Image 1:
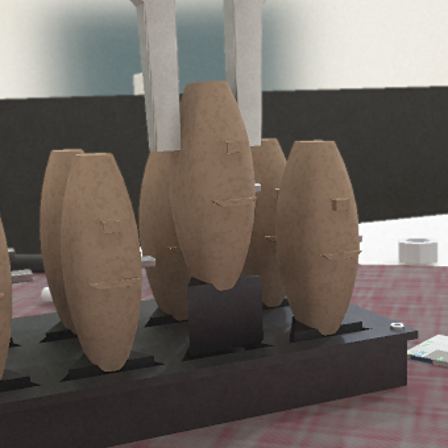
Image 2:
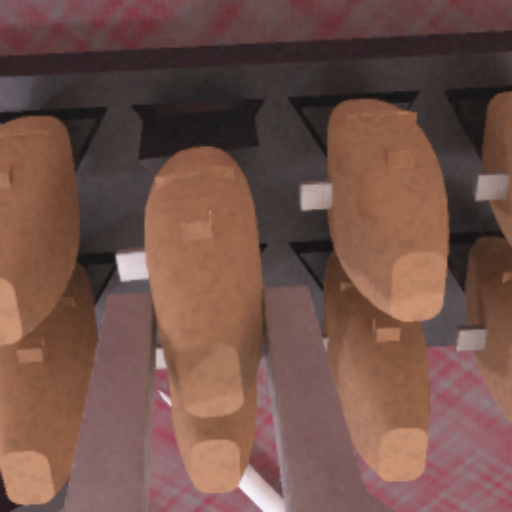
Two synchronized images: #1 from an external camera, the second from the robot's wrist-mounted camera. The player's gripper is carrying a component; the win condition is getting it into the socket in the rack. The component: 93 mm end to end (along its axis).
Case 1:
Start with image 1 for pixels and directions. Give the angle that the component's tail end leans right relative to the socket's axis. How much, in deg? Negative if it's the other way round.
0.0
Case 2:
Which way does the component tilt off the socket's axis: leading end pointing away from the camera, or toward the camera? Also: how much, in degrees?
0.0°
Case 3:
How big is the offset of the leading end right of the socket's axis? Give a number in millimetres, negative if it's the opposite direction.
-0.3
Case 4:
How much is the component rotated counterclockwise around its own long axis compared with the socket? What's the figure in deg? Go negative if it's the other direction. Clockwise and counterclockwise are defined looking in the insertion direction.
4.0
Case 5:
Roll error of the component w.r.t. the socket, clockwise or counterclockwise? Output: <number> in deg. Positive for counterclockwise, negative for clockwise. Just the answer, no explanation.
4.0
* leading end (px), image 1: (217, 343)
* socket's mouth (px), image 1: (218, 345)
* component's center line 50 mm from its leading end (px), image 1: (211, 206)
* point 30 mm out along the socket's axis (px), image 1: (214, 264)
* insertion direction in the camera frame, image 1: [0.04, 0.99, 0.15]
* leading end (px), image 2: (201, 138)
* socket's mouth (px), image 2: (200, 137)
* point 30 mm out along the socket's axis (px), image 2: (202, 192)
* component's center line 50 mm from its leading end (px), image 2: (205, 241)
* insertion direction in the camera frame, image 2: [-0.05, -0.48, 0.88]
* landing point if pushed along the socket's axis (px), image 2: (201, 137)
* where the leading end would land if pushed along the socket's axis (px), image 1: (217, 345)
